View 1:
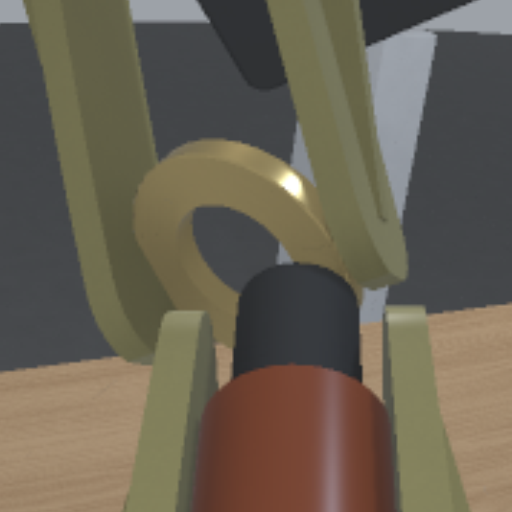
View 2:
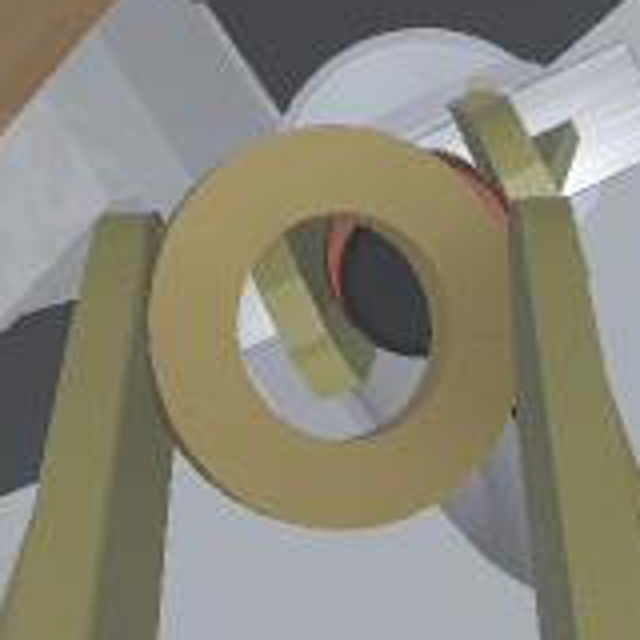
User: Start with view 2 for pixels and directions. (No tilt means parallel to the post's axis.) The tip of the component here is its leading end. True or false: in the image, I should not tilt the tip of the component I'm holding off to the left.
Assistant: True

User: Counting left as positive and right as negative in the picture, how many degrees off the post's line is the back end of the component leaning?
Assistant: -26°

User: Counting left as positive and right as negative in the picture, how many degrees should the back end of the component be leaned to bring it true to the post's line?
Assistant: 26°

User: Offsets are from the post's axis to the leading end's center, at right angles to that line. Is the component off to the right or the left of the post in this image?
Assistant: The left

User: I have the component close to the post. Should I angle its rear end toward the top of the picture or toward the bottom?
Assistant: Bottom

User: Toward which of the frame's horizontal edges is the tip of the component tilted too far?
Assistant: Toward the bottom edge

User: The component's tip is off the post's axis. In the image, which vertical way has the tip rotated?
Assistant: Down

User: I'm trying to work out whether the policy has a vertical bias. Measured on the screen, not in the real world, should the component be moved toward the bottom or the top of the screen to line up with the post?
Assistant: Top

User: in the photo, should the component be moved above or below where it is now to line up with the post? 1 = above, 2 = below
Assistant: 1
